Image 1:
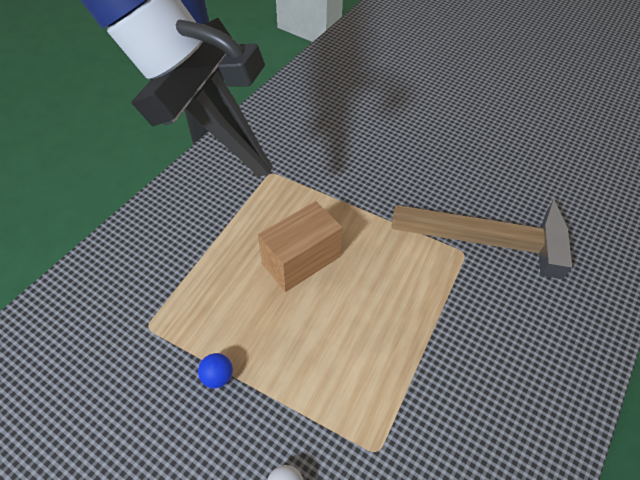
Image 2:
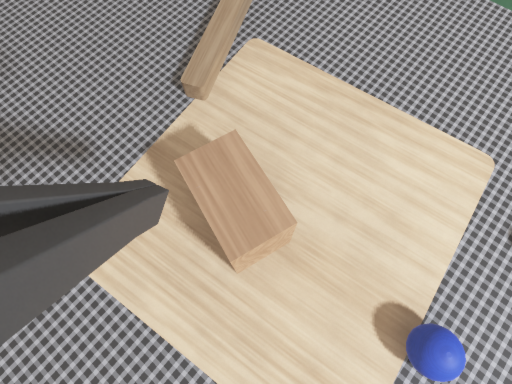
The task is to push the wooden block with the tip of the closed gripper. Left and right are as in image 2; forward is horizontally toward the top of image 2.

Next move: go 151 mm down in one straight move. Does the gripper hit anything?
Yes
